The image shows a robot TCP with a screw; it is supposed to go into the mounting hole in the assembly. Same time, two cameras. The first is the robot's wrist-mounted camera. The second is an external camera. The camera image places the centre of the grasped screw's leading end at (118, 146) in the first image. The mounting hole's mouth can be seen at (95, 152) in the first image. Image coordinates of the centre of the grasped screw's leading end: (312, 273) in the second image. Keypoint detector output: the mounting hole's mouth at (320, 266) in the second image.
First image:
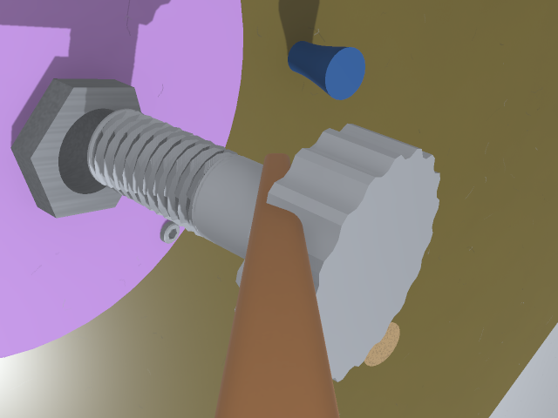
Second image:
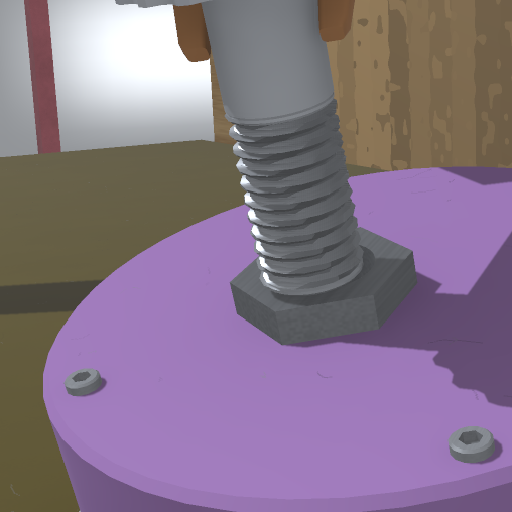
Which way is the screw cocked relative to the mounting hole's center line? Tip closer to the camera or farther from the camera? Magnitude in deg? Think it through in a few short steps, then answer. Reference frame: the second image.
If it were straight, the screw would be seen about 64° from end-on
It's seen about 64° from end-on
Its back end leans 64 - 64 = 0°
=> 0°
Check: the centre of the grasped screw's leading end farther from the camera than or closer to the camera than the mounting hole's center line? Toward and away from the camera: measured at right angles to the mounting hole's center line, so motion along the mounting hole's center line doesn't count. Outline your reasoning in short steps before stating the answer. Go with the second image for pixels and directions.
The second image: tip at (312, 273), mounting hole at (320, 266)
The first image: tip at (118, 146), mounting hole at (95, 152)
Let g be the gap along the axis, d the offset away from the second image's camera, and s the offset to the right in the second image
s ≈ -1.6 mm
In the second image it looks -0.9 mm out along the axis: 0.9 g + 0.43 d = -0.9
In the first image it looks -3.5 mm across the axis (down is positive): 0.84 d - 0.54 s = -3.5
Solving: g = 1.5 mm, d = -5.2 mm
=> Closer
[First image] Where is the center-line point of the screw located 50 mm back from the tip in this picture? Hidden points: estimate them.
(284, 226)
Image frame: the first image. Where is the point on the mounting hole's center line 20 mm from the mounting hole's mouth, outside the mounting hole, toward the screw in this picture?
(156, 181)
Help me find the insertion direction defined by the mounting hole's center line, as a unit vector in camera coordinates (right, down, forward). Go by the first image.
[-0.79, -0.37, 0.49]
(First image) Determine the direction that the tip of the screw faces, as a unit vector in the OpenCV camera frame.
[-0.79, -0.37, 0.49]
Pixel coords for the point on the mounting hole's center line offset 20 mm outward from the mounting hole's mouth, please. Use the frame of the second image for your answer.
(302, 170)
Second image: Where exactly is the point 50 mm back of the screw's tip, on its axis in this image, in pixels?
(261, 9)
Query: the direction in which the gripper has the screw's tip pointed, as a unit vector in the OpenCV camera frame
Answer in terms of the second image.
[0.19, 0.89, 0.42]
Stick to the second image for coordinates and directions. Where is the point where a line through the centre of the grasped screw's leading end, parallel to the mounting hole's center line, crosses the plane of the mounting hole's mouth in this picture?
(314, 279)
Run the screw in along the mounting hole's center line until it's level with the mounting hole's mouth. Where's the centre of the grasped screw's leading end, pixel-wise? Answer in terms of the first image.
(114, 144)
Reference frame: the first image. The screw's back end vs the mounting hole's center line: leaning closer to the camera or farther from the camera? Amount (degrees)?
0°
